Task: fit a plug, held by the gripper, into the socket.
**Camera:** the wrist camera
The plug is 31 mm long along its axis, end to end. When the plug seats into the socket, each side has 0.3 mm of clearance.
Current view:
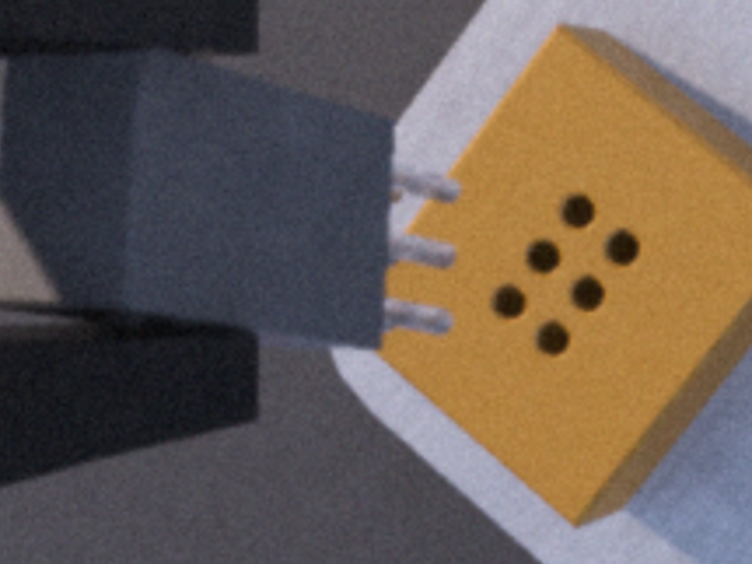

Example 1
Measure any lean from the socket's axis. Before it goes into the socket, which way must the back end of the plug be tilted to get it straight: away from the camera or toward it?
The back end must be tilted 9.0° toward the camera.
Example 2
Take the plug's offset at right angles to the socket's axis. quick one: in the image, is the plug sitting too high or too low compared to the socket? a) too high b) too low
a
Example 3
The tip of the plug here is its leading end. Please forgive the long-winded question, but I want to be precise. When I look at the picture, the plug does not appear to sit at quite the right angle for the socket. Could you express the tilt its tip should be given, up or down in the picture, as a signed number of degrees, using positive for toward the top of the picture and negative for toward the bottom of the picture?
+9.2°
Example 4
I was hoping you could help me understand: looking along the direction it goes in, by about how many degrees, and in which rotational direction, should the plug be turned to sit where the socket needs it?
38.4° clockwise
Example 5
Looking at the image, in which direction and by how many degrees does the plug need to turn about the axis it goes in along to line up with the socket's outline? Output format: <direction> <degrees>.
clockwise 38.4
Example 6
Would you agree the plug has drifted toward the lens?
No
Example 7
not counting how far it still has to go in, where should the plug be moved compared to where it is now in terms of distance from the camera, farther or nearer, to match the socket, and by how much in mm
nearer, 2 mm
